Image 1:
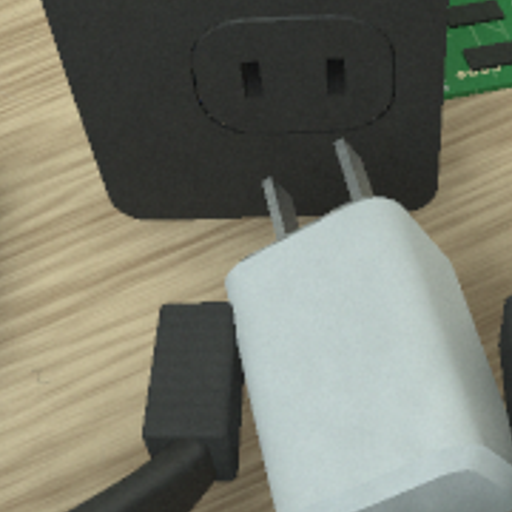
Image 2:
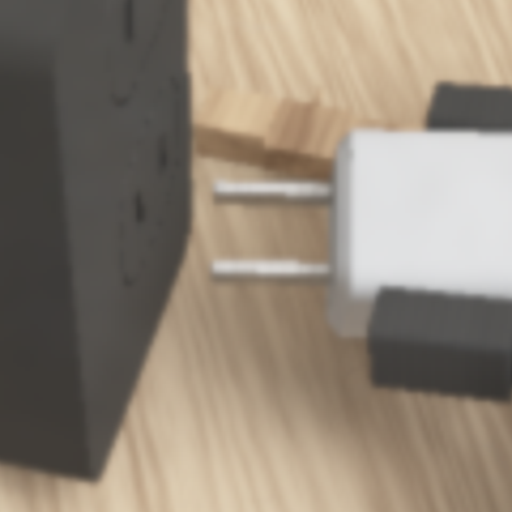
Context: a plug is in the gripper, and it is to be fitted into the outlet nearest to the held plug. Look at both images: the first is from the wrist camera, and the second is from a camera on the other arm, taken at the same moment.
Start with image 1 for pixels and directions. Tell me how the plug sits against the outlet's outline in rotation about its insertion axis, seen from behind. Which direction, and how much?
Counterclockwise, 25.4 degrees
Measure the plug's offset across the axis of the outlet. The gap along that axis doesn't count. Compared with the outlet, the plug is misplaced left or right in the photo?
Right
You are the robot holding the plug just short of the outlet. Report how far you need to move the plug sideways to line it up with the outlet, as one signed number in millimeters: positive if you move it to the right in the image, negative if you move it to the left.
-3.1 mm
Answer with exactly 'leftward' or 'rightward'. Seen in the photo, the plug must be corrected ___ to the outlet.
leftward
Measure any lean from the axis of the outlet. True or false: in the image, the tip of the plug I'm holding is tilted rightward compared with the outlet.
False
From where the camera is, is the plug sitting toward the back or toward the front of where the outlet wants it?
back
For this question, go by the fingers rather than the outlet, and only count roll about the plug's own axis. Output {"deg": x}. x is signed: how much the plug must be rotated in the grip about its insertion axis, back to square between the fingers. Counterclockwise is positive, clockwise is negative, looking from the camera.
{"deg": -25.3}
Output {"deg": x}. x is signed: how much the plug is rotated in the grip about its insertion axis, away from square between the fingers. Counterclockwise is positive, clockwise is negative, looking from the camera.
{"deg": 25.3}
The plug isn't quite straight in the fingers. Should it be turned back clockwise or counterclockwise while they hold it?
It should be turned back clockwise, 25.3 degrees.
